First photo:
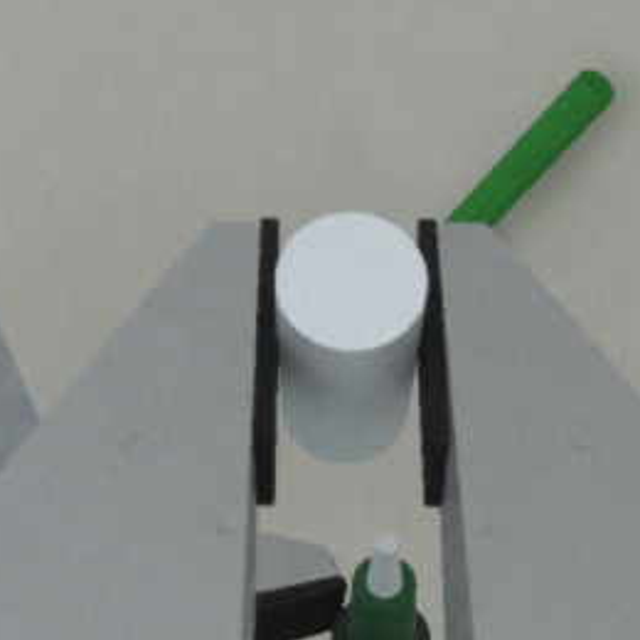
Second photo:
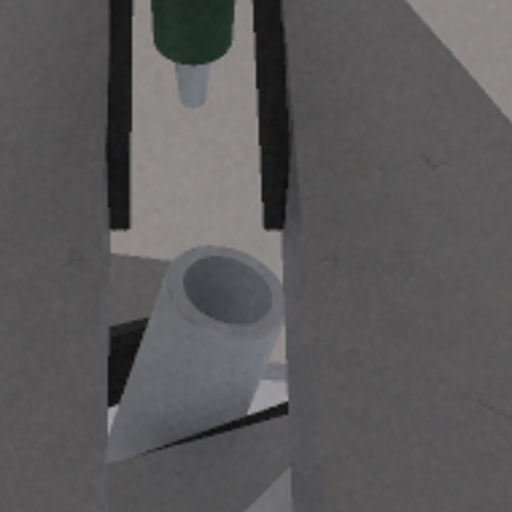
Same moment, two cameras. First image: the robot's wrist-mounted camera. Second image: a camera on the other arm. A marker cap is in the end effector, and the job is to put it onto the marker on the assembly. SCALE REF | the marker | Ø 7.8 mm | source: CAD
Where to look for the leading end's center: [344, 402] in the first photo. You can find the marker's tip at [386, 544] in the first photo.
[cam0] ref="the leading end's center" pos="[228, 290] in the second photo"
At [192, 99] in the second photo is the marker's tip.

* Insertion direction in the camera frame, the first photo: [0.00, 0.66, 0.75]
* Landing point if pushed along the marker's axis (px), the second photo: [231, 129]
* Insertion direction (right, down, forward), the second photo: [-0.01, -0.76, -0.65]
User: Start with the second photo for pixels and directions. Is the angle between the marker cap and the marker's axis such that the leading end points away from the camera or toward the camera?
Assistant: Away
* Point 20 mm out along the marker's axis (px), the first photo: [394, 433]
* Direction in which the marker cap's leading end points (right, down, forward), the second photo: [0.25, -0.80, -0.55]
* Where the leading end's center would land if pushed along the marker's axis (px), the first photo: [341, 529]
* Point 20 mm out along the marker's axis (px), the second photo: [192, 243]
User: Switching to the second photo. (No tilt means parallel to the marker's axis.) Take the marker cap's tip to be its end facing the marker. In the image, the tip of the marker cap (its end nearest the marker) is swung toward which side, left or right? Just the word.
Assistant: right
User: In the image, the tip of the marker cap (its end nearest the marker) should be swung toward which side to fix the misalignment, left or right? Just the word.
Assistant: left
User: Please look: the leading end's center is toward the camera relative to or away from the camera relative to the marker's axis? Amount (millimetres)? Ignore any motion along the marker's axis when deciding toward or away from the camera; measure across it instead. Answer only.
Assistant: 3.7 mm toward
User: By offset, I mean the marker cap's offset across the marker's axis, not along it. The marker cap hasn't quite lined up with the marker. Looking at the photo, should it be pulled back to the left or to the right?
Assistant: It should be pulled back to the left.
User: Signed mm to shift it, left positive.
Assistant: 3.5 mm
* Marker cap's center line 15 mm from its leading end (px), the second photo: [188, 393]
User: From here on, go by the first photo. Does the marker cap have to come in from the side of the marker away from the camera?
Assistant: Yes
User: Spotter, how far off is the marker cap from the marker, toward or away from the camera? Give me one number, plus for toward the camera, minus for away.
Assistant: -1.6 mm
